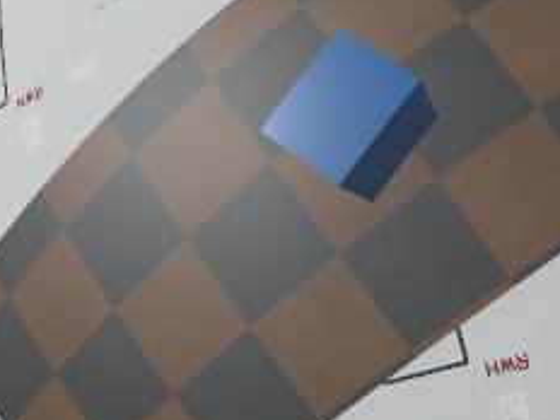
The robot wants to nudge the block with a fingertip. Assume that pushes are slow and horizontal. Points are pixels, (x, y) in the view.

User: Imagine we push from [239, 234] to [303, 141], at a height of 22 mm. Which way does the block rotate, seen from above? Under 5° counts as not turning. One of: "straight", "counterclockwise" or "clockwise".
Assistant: clockwise
